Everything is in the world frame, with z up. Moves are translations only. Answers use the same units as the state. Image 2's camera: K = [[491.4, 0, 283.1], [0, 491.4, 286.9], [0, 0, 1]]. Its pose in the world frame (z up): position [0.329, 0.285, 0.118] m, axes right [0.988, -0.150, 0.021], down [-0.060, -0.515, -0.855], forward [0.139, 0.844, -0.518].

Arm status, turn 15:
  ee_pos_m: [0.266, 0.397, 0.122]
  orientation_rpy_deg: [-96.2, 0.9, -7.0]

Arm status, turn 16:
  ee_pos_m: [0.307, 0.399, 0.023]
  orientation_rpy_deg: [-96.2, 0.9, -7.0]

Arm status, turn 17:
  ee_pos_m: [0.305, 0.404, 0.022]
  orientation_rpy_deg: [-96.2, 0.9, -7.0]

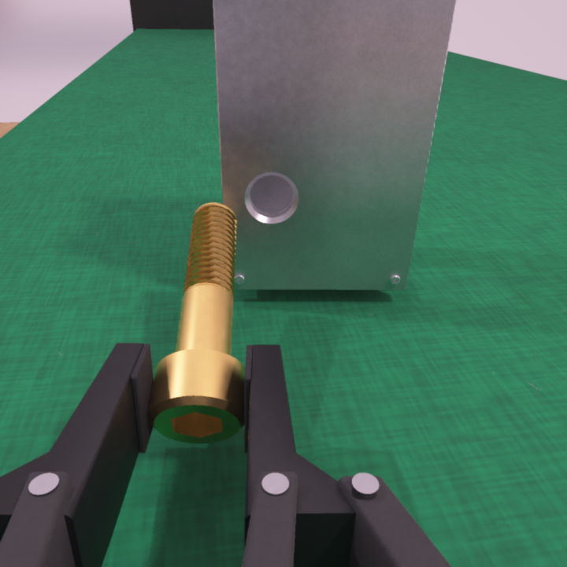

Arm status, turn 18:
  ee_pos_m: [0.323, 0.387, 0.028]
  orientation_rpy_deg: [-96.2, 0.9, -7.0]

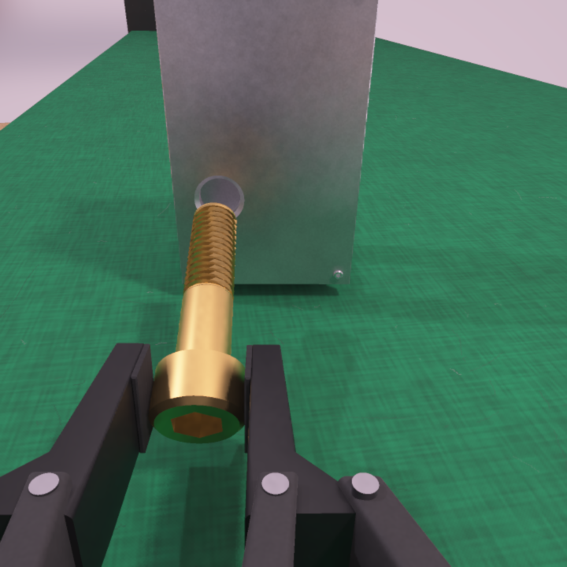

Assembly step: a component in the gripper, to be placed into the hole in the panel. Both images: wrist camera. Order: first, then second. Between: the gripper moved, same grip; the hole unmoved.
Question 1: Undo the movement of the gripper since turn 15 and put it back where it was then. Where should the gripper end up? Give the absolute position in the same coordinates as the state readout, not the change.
[0.266, 0.397, 0.122]

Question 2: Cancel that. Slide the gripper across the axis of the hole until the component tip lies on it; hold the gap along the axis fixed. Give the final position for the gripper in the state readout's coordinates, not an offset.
[0.323, 0.387, 0.028]
